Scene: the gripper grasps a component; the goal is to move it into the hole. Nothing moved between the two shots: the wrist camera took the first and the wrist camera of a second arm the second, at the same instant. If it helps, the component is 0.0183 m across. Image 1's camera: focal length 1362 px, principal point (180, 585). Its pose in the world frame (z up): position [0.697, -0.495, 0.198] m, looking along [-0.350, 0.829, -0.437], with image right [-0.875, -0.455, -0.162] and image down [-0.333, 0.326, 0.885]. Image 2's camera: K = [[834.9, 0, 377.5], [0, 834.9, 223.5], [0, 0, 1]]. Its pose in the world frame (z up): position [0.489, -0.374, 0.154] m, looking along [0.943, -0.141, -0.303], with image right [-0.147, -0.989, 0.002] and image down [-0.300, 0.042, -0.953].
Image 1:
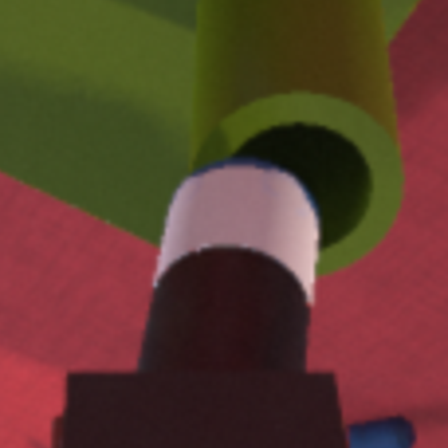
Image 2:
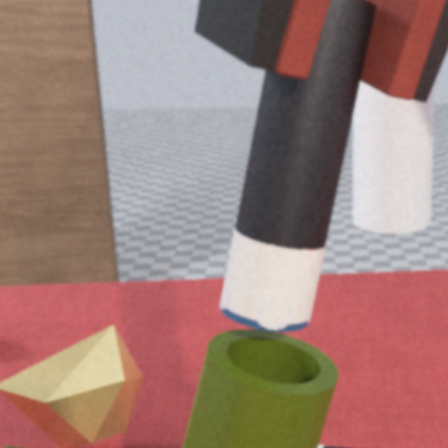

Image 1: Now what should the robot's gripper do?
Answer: Swing the component's tail end 5 degrees to the right, pivoting on its tip. Shift the component 6 mm to the right. Then guide it straight in.
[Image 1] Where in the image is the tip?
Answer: (243, 222)
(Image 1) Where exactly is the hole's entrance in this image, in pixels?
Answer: (295, 191)
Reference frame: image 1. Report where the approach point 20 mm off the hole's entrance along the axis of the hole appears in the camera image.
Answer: (299, 291)
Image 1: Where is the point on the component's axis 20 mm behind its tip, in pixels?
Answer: (227, 327)
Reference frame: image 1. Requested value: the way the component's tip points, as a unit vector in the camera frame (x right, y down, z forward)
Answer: [0.12, -0.76, 0.64]
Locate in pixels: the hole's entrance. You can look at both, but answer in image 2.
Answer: (274, 359)
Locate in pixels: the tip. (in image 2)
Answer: (264, 316)
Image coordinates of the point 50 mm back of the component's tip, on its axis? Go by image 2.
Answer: (313, 72)
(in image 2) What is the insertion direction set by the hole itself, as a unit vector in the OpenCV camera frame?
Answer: [-0.27, 0.93, 0.25]
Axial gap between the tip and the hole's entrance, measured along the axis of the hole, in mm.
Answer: 6 mm
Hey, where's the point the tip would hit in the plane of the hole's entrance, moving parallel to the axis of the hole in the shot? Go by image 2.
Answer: (257, 344)
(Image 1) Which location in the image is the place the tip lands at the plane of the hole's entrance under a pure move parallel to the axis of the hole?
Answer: (243, 192)
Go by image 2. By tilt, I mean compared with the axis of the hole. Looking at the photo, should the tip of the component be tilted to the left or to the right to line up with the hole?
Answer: To the left.
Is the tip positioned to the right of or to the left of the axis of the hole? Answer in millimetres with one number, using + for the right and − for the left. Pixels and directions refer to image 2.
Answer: -4
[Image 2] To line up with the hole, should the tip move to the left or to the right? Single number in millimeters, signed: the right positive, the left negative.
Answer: 4
